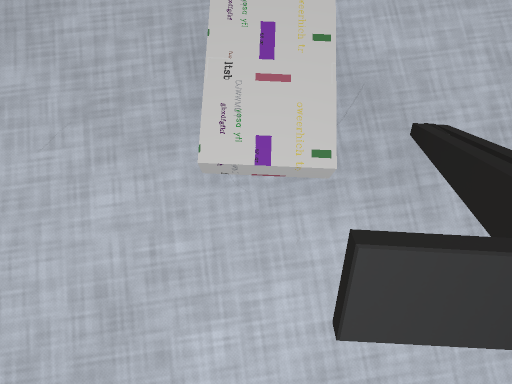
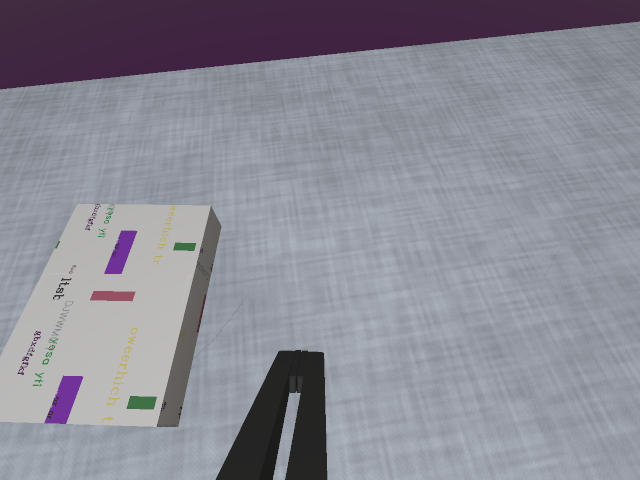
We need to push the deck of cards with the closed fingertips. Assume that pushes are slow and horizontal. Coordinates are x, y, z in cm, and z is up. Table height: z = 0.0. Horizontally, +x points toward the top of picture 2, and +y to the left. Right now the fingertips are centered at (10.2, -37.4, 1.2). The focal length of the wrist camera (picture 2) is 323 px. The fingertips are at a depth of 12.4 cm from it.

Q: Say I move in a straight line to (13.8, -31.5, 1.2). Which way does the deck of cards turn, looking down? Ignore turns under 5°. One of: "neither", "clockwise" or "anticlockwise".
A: anticlockwise
